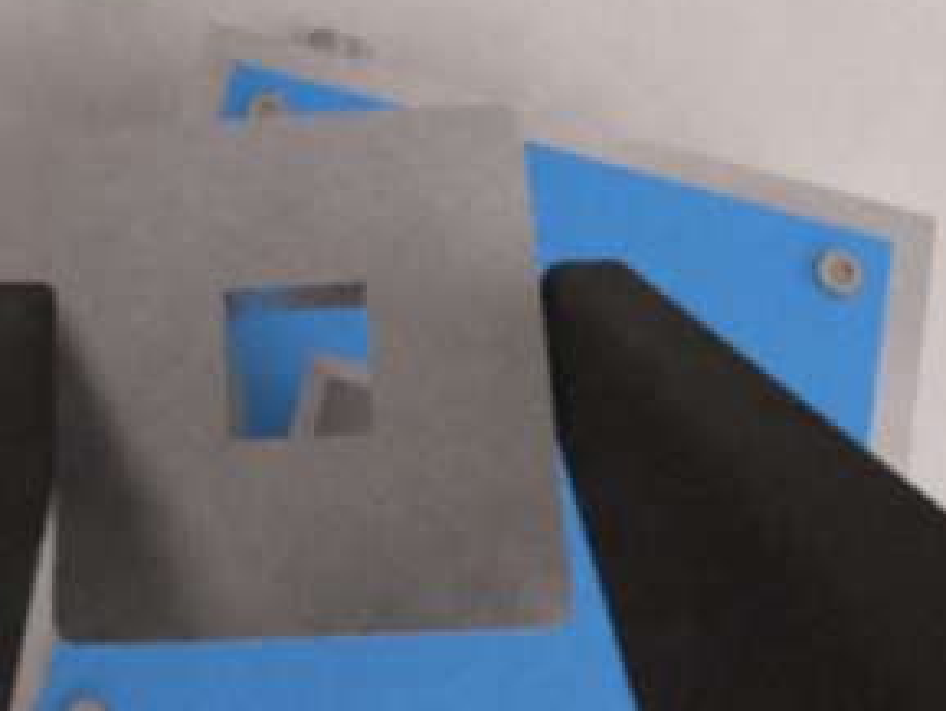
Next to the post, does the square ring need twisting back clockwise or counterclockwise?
clockwise
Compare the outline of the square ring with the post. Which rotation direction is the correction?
Clockwise
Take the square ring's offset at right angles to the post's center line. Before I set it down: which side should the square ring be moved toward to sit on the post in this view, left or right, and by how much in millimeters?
Right, 3 millimeters
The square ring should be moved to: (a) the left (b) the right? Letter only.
b
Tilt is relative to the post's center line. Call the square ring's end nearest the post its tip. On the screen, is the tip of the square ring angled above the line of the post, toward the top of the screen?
Yes
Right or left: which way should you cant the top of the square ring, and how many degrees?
Right, 5 degrees
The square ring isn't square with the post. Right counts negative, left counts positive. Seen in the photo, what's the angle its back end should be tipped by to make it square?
-5°
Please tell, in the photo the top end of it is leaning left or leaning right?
left
